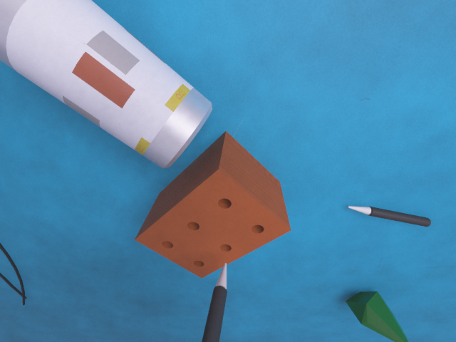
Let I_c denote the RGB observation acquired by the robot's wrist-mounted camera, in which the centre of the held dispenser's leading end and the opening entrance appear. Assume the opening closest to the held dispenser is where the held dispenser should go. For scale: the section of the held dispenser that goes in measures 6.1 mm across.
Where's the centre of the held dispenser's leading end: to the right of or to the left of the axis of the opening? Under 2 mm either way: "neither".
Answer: neither
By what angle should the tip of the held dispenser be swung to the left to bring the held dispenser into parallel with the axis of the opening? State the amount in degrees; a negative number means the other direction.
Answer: 5
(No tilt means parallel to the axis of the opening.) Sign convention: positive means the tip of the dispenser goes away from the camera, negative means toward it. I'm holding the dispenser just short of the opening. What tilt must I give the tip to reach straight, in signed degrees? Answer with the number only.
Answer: -9
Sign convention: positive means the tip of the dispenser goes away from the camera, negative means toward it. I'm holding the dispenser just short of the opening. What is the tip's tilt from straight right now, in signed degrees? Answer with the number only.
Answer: 9
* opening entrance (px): (225, 247)
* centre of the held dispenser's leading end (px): (225, 263)
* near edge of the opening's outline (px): (226, 244)
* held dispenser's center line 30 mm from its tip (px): (215, 317)
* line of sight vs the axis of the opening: 54 deg
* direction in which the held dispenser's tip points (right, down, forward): [0.15, -0.41, 0.90]
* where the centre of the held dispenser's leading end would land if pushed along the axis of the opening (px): (226, 248)
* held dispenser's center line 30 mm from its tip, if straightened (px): (220, 323)
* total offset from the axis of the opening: 0.08 cm
